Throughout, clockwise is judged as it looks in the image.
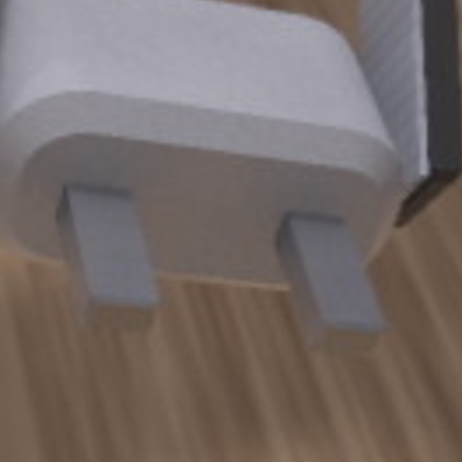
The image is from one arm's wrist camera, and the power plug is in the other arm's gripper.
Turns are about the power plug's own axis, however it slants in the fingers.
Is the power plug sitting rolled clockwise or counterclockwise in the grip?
Clockwise
